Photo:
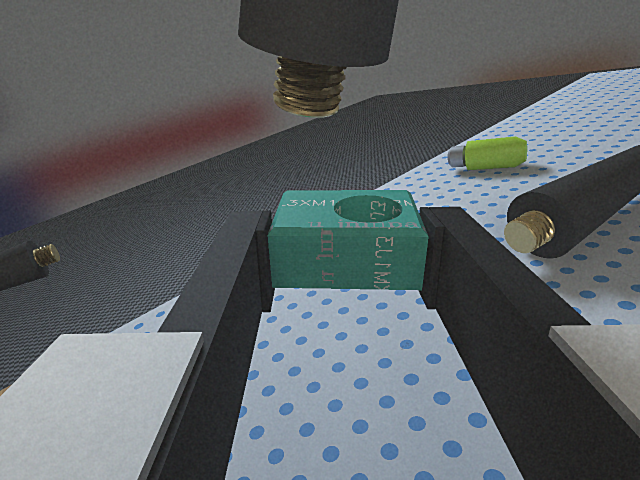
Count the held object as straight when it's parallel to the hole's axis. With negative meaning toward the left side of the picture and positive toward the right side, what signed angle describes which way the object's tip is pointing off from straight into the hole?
-11°
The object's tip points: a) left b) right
a
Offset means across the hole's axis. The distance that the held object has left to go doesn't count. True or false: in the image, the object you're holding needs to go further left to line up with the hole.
False
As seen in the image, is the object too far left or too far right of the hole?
Too far left
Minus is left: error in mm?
-15 mm
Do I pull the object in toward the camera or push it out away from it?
Pull it in toward the camera, 4 mm.
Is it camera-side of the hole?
No.
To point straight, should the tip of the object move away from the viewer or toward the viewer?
toward
